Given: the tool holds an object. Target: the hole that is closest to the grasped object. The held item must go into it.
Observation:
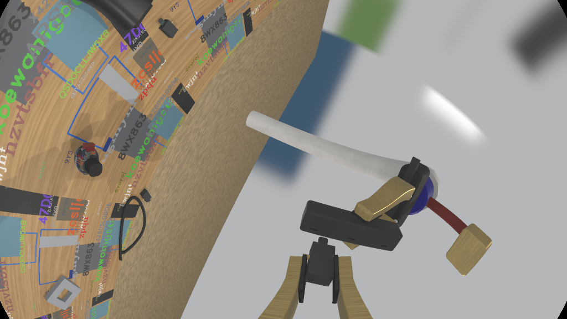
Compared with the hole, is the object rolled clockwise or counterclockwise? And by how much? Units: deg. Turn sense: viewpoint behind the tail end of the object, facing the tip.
Hard to tell from this view: somewhere between 24.0 degrees clockwise and 10.0 degrees counterclockwise. I'd look again from closer, or from another side.

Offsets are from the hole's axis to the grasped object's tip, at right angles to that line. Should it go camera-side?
Yes.

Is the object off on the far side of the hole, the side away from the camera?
Yes

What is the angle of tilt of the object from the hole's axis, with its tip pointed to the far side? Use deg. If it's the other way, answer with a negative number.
0.7

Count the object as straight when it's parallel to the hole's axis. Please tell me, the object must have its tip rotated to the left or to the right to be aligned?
To the left.

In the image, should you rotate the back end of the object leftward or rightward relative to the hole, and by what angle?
Rightward, 2.2°
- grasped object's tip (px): (323,237)
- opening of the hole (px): (313,229)
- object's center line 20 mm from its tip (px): (321,258)
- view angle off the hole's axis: 39.8 degrees
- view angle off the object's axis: 41.4 degrees
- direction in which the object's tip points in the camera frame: [0.23, -0.32, 0.92]
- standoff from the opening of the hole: 7 mm
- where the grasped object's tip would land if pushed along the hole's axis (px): (323,231)
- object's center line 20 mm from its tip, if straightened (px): (322,258)
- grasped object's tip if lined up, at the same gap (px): (312,235)
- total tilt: 2.3 degrees
